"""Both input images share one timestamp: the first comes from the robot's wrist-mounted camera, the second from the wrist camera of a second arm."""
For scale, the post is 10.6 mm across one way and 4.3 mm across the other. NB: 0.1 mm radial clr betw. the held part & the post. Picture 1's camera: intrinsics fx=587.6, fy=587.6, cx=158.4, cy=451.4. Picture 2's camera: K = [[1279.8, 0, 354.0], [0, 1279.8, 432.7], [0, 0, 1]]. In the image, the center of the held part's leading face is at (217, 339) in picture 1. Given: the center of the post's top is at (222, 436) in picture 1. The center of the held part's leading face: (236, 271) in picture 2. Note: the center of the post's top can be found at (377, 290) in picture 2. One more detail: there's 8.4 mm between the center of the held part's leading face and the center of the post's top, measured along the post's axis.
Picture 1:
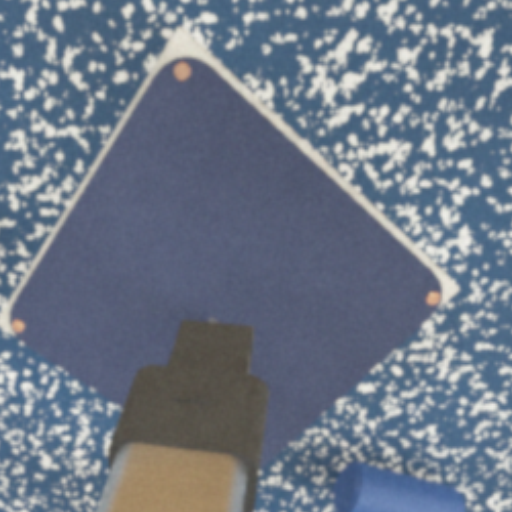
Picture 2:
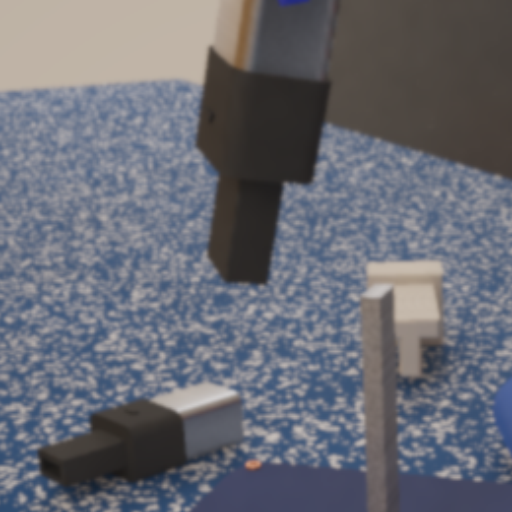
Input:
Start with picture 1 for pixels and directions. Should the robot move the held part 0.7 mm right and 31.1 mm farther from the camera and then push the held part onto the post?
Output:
No. Swing the held part's tail end 9 degrees right and 10 degrees closer to the camera, pivoting on its leading end. Twist it 38 degrees clockwise, as seen from its tail end. Then make that move, and slide it straight on.
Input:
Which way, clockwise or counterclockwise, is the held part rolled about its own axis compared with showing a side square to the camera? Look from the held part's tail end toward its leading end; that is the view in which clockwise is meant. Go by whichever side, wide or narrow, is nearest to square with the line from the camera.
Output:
counterclockwise
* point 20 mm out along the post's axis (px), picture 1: (224, 486)
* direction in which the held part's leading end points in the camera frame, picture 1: [0.21, -0.72, 0.66]
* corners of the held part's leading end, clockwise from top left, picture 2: (205, 256), (248, 259), (268, 286), (223, 283)
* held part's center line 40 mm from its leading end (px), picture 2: (268, 69)
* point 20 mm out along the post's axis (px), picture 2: (374, 196)
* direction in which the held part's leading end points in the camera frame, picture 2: [-0.19, 0.89, 0.42]
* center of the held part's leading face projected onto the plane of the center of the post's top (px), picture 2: (239, 311)
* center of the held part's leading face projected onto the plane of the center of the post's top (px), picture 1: (216, 323)
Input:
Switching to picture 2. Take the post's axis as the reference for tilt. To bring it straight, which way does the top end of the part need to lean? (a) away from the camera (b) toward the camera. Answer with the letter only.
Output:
a
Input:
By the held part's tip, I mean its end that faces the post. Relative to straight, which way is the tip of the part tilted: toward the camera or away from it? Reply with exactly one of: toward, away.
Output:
away
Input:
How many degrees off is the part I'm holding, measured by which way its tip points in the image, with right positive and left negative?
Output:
-13°
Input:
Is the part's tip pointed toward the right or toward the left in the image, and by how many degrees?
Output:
Toward the left, 13°
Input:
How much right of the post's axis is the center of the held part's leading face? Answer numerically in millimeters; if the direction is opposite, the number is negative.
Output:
-28.7
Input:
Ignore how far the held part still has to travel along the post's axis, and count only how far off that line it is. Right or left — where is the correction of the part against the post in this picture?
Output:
Right
